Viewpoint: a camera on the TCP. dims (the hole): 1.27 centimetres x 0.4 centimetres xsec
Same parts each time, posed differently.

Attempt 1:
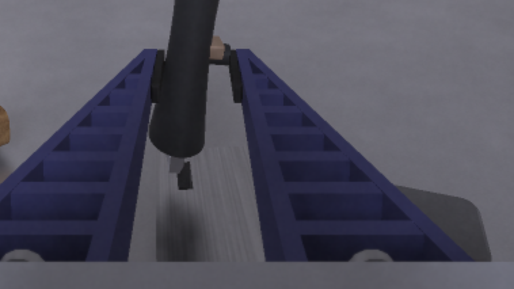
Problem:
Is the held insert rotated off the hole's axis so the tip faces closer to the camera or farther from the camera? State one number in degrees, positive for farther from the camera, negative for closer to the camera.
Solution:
0.6

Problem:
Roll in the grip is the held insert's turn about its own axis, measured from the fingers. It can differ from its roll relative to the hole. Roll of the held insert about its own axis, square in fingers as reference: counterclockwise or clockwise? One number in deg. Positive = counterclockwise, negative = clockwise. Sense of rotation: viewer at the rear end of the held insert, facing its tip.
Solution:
8.9

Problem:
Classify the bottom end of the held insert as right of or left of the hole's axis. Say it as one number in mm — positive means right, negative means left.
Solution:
-3.2

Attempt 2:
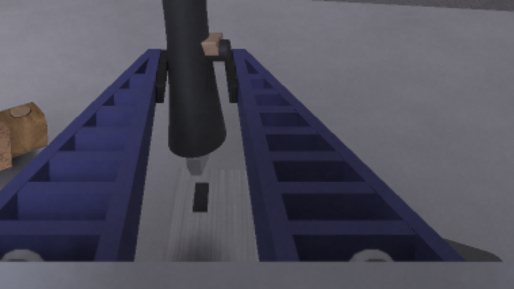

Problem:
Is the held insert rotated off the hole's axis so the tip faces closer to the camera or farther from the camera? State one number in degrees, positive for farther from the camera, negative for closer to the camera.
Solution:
-2.9

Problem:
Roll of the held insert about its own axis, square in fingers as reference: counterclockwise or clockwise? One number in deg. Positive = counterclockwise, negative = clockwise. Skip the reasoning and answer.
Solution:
-13.5

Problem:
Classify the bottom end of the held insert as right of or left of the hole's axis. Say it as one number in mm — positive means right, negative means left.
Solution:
-0.2

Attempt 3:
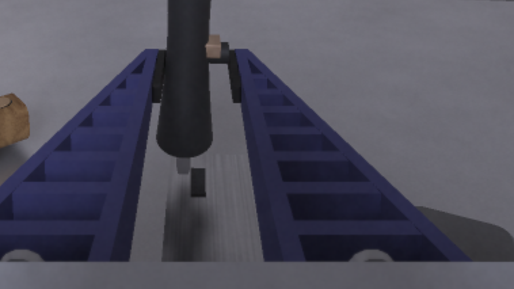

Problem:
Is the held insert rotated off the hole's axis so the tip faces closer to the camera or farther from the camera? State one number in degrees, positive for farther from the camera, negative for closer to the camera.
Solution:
0.0

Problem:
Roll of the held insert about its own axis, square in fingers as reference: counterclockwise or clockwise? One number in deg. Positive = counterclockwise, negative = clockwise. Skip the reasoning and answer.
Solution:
0.0

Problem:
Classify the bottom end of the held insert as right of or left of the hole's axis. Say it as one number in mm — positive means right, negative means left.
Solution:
-3.9

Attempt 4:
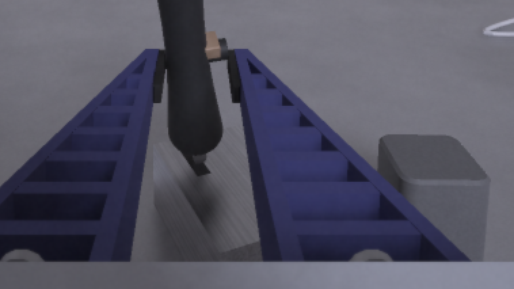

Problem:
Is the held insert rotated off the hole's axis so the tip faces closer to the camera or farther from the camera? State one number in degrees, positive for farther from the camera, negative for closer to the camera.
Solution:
12.1

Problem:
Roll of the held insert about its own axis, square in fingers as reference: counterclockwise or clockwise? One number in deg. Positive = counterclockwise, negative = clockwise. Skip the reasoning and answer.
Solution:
7.6

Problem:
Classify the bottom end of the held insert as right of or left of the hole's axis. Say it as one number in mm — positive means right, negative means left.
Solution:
0.7

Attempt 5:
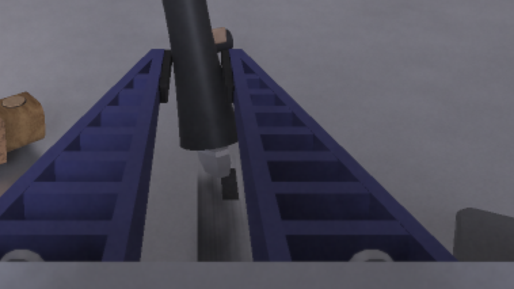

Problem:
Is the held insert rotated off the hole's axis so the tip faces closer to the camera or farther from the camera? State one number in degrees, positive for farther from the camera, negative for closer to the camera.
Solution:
-18.0

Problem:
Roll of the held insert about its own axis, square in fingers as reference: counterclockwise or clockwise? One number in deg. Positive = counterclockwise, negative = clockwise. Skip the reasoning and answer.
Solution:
21.9

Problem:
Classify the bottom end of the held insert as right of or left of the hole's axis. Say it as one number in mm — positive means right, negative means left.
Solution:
-3.1
